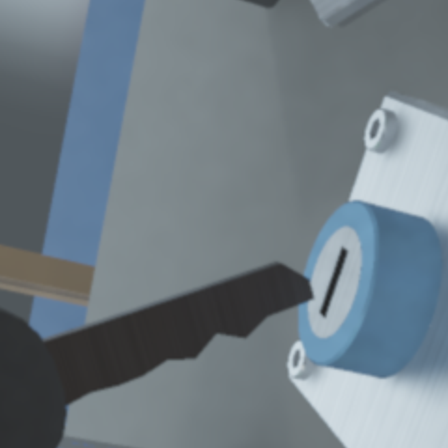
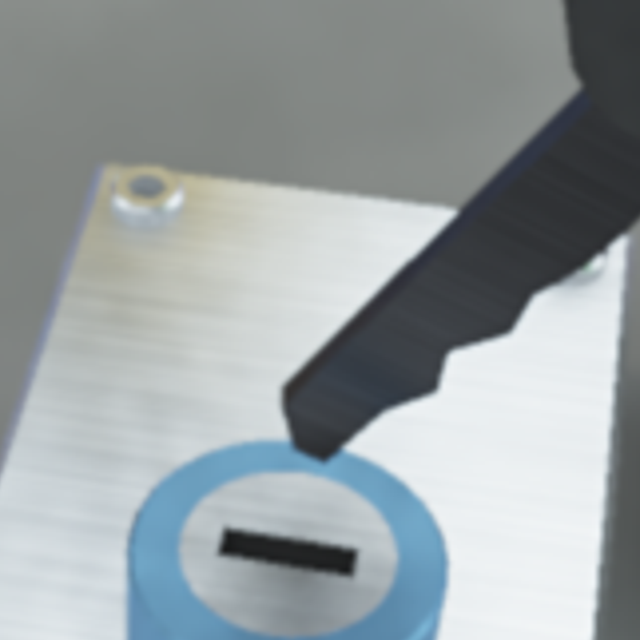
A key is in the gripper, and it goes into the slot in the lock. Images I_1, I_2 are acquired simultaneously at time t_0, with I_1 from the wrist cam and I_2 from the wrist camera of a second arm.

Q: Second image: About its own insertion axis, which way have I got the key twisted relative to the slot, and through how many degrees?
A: Counterclockwise, through 10 degrees.
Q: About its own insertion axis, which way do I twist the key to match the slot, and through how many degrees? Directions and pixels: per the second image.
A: Clockwise, through 10 degrees.
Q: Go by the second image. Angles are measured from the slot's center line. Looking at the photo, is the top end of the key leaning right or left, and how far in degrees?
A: Right, 31°
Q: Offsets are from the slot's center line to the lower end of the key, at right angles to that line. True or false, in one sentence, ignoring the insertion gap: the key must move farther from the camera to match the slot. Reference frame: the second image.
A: False, it must not move farther from the camera.
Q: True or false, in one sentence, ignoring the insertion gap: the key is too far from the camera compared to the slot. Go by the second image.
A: True, it is too far from the camera.
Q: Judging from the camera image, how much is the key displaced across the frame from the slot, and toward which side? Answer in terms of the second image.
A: 0.7 mm toward the right
